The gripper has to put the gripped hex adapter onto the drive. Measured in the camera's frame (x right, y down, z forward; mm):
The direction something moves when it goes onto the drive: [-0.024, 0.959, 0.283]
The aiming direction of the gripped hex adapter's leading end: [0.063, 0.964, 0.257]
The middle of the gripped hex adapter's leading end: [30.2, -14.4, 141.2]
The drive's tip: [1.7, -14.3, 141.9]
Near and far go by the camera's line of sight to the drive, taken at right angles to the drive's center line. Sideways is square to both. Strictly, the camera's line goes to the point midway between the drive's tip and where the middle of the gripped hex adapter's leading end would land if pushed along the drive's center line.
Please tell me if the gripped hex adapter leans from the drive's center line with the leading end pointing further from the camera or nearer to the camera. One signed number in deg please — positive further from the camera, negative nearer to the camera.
-1

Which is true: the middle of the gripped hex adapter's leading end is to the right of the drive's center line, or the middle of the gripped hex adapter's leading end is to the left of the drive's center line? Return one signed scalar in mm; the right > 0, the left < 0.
28.4

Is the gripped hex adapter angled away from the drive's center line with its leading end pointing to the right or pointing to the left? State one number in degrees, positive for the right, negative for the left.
5
